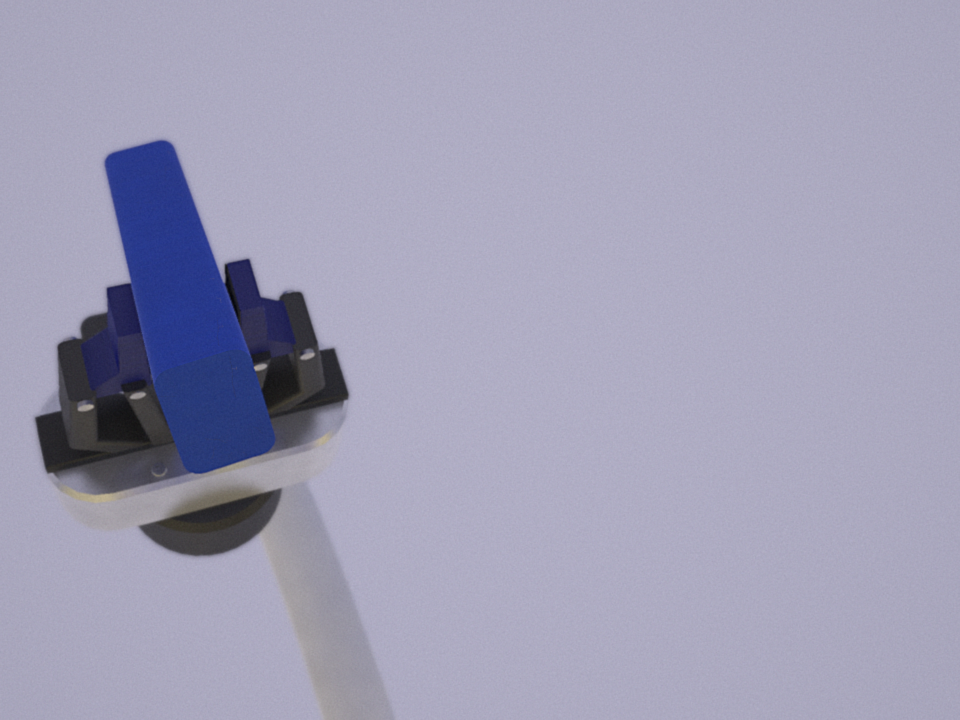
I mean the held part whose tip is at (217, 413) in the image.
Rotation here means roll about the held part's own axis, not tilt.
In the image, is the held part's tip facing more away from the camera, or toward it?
toward
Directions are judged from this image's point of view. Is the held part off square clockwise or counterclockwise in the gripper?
counterclockwise
